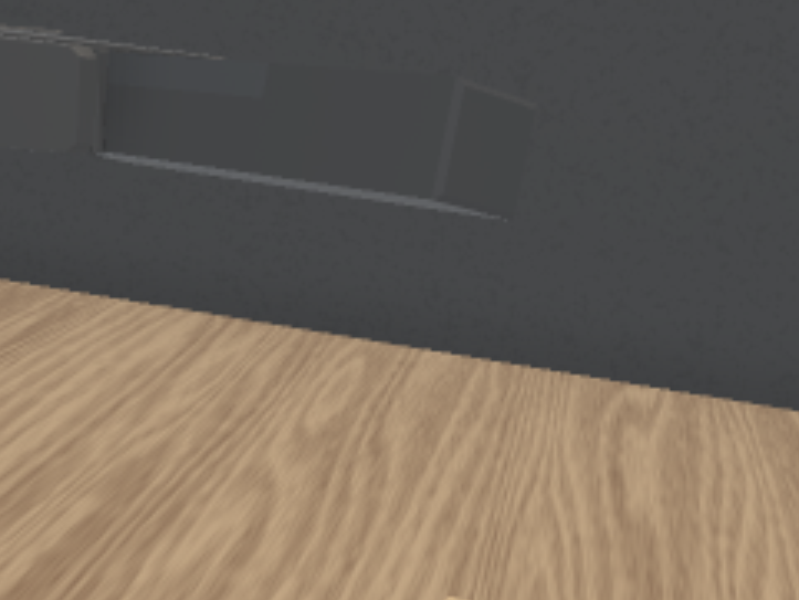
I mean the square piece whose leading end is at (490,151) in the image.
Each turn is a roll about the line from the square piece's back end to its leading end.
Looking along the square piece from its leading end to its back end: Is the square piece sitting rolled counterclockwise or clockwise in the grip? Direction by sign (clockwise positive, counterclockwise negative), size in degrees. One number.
10
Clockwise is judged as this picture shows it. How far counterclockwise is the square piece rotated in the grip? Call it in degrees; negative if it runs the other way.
-10
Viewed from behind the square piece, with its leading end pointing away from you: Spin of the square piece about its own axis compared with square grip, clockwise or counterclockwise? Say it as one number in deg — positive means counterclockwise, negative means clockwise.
10
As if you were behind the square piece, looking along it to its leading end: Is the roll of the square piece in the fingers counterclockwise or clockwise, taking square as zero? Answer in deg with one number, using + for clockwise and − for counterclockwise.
-10
